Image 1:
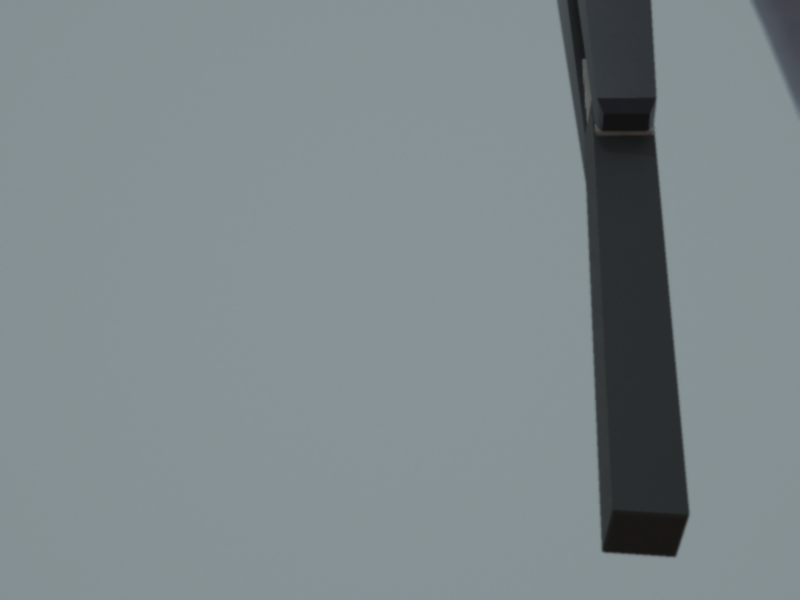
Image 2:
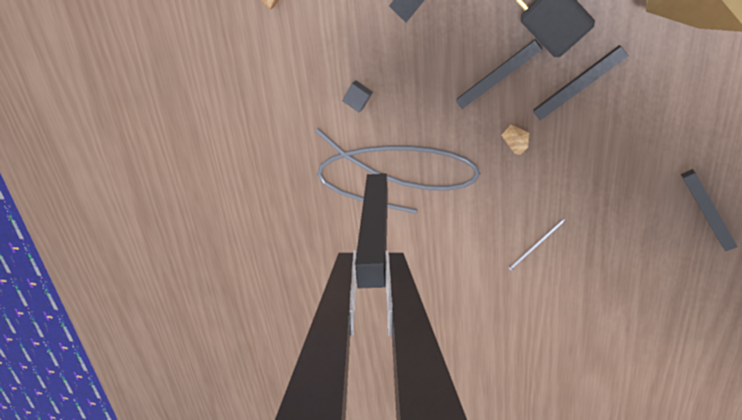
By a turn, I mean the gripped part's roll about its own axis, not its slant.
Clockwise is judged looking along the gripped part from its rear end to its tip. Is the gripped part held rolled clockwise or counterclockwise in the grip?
counterclockwise

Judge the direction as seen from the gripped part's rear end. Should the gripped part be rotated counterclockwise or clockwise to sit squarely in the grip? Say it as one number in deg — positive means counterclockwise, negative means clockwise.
-4.5

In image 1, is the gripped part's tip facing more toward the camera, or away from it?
toward

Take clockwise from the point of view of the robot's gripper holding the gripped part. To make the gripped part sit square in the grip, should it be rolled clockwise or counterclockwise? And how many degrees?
clockwise, 4.5°
